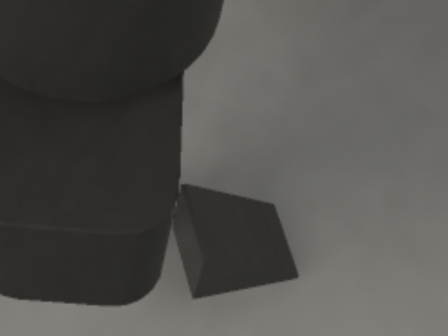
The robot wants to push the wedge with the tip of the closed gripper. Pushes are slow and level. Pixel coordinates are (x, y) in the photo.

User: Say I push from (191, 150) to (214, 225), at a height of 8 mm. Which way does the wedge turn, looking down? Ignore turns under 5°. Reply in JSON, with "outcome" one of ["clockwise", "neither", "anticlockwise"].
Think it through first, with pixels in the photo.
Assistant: In the photo, it goes mostly down.
The center of mass is at (223, 241). Projected to the push's height, it's at (222, 246).
The push's line passes through the center of mass.
Pushing down, through the center of mass, slides it with almost no turn.
Answer: {"outcome": "neither"}
